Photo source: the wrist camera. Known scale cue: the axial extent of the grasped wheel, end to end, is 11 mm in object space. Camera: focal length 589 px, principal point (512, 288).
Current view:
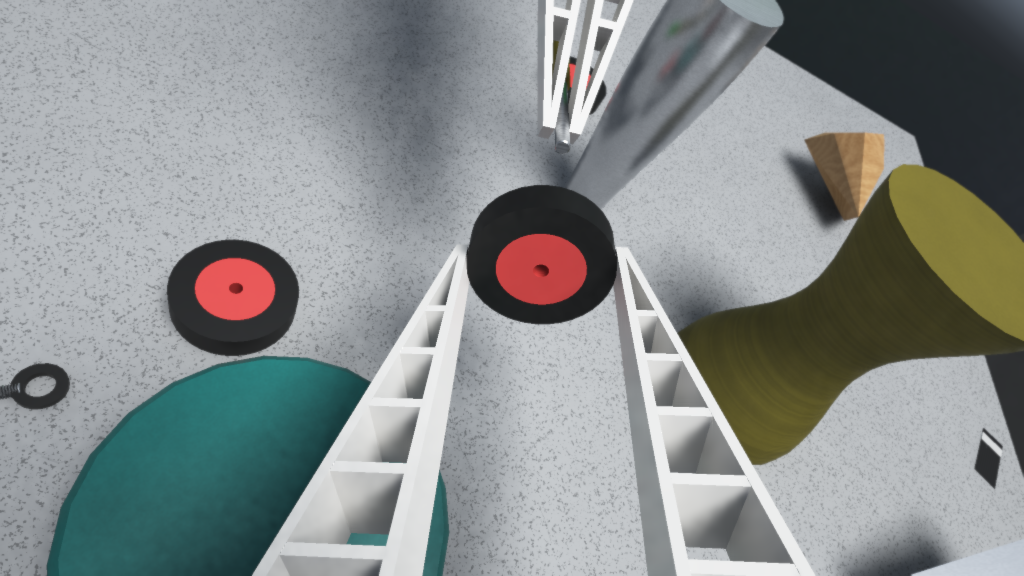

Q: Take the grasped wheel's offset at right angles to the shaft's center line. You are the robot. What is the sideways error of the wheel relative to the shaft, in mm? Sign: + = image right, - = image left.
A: -5 mm

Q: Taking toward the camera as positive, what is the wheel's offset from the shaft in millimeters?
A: -29 mm

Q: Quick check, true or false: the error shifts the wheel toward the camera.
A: False

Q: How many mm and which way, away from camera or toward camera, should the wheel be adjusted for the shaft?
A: 29 mm toward the camera.
